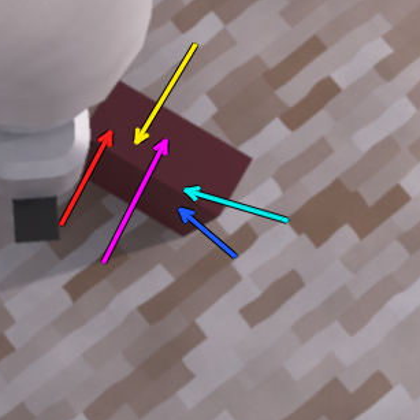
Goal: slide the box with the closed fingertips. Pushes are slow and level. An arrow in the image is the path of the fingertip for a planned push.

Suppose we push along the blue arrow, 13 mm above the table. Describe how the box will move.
It slides along with almost no turn.
